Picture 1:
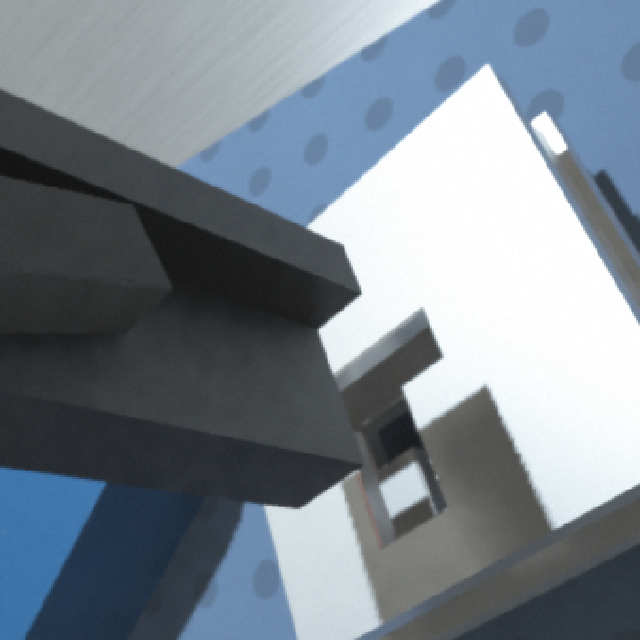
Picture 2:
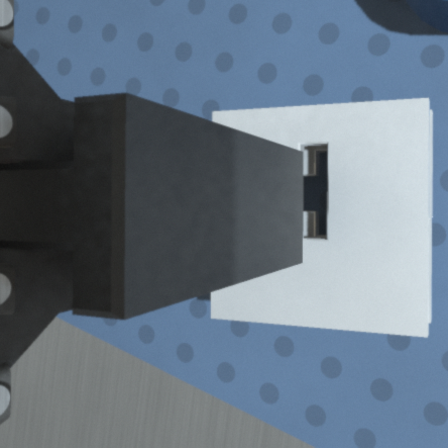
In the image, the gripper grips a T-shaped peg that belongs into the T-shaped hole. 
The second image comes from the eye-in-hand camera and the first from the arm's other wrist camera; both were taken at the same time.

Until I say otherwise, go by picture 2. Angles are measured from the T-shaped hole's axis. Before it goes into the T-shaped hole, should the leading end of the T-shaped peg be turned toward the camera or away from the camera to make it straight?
away

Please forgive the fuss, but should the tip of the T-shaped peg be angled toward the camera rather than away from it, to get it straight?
No

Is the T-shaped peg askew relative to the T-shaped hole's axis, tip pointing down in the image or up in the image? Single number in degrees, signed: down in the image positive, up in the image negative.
0

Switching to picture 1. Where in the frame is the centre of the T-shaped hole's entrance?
[381, 438]

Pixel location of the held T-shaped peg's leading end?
[306, 392]

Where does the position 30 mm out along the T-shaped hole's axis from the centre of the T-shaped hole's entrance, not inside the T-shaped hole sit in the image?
[244, 400]

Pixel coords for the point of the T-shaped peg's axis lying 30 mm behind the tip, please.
[133, 345]

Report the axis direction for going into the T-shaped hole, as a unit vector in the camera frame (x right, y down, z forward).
[0.70, 0.26, 0.67]

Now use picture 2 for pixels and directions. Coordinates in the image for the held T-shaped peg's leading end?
[254, 207]

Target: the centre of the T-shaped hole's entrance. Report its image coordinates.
[282, 191]

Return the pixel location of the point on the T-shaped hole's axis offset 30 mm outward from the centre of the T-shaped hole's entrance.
[243, 187]

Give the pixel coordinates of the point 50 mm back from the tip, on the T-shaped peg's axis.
[141, 206]

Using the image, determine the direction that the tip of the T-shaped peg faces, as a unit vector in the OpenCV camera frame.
[0.34, 0.01, 0.94]

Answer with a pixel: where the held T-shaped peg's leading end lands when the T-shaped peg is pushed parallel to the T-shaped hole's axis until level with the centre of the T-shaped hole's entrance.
[282, 207]

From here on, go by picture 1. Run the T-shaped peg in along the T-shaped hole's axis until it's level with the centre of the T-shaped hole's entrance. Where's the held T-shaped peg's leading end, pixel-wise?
[405, 422]

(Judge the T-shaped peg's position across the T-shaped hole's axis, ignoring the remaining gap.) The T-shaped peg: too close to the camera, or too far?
Too close

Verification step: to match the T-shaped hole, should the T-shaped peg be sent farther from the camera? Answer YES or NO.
YES

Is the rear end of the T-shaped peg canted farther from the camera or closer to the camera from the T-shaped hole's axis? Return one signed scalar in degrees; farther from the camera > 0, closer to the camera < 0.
-1

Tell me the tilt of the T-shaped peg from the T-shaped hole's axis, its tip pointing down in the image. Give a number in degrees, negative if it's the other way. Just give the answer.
-1
